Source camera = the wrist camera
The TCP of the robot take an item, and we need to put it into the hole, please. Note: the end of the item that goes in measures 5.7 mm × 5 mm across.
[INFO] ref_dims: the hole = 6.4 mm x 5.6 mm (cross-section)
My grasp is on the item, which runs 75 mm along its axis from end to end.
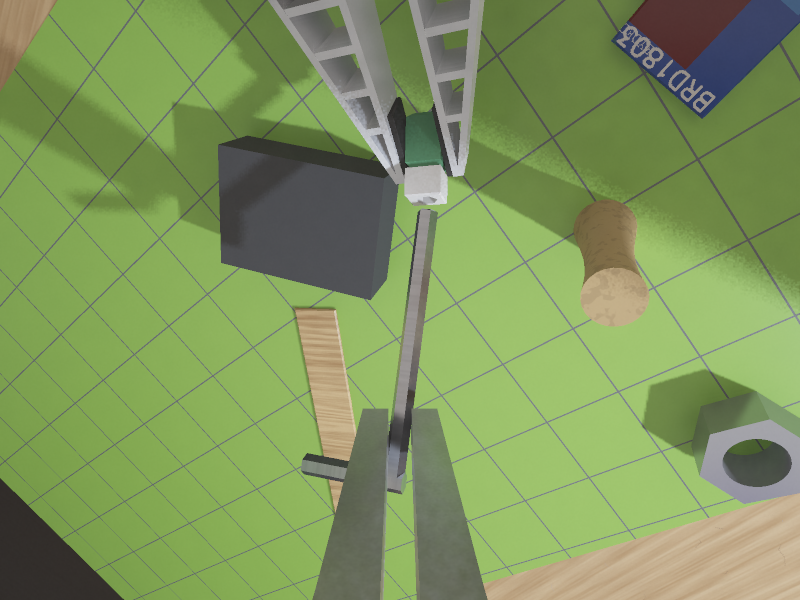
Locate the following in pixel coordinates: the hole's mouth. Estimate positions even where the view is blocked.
[426, 200]
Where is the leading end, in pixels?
[427, 211]
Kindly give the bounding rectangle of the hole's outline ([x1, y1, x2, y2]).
[415, 196, 437, 203]
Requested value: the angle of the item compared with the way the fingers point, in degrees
67
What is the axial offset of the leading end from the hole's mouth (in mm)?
2
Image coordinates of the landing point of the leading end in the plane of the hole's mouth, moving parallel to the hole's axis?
[428, 202]
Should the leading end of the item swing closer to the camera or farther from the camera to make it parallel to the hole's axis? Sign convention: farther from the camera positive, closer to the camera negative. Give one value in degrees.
2
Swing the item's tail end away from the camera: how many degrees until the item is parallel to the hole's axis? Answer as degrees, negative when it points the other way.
-2
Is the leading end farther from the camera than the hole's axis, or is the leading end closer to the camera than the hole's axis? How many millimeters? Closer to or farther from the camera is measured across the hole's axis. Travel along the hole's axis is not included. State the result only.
2 mm farther
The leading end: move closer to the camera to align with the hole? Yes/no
yes
